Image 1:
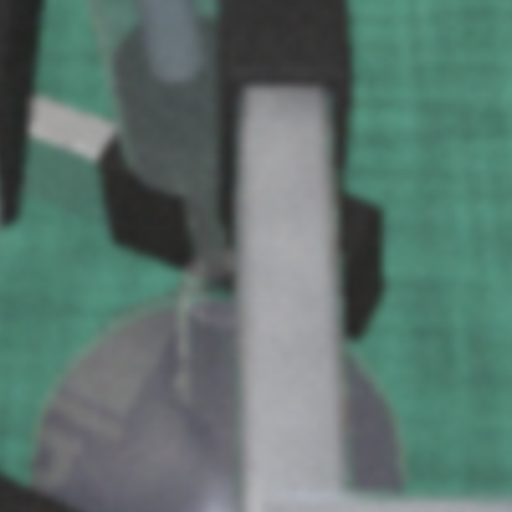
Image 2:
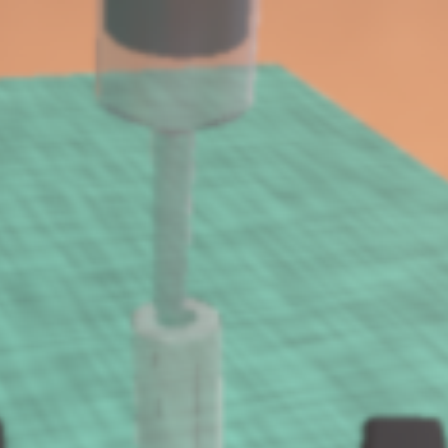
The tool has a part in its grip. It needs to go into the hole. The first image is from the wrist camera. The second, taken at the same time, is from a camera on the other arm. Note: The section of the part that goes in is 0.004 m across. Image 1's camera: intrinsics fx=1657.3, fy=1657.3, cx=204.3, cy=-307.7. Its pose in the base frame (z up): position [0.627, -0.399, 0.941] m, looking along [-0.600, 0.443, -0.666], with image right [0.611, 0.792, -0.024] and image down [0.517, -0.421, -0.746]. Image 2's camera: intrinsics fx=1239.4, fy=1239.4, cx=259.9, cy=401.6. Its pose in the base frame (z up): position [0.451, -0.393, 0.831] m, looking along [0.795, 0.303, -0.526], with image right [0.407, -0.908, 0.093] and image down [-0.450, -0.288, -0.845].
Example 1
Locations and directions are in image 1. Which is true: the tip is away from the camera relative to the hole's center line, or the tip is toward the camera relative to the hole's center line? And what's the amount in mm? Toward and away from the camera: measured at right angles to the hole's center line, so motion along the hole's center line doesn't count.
away, 1.0 mm
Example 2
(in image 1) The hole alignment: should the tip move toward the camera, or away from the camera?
toward
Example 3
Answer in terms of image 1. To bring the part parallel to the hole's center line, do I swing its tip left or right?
left
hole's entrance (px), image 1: (221, 284)
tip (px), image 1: (214, 267)
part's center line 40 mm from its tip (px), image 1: (169, 24)
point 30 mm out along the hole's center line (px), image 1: (225, 109)
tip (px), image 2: (168, 307)
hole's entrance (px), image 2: (175, 317)
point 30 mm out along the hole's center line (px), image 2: (167, 20)
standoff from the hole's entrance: 1.7 mm
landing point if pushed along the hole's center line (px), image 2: (169, 322)
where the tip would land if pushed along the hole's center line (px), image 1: (214, 276)
